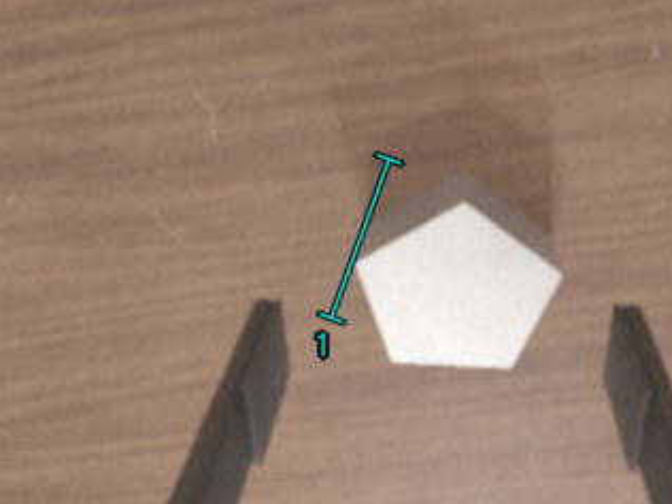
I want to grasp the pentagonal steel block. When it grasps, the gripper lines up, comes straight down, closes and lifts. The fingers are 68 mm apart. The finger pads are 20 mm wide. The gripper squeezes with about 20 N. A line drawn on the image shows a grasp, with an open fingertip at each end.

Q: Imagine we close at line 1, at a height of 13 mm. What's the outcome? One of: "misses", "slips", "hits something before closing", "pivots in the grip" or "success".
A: slips
